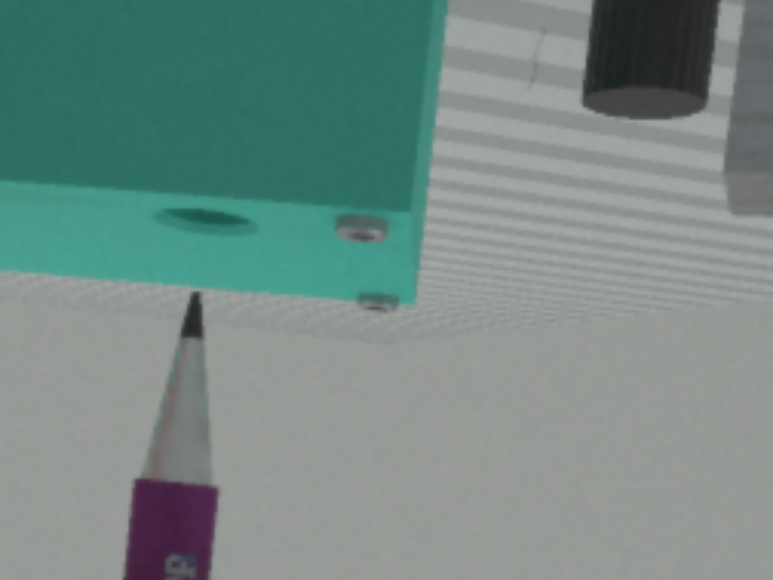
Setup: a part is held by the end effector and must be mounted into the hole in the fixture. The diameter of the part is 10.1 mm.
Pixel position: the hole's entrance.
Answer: [206, 222]

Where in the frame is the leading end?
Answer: [196, 291]

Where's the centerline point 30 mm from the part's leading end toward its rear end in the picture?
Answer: [169, 548]

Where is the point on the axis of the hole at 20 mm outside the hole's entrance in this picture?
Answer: [189, 388]

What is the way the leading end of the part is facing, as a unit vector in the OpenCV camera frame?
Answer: [0.11, -0.99, -0.03]

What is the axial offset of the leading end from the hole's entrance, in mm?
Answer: 9 mm

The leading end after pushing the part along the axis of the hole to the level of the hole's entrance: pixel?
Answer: [204, 212]

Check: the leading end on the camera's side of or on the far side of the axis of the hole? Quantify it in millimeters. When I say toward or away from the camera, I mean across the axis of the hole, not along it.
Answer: camera's side, 5 mm

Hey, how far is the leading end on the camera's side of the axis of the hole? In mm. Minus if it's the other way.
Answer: +5
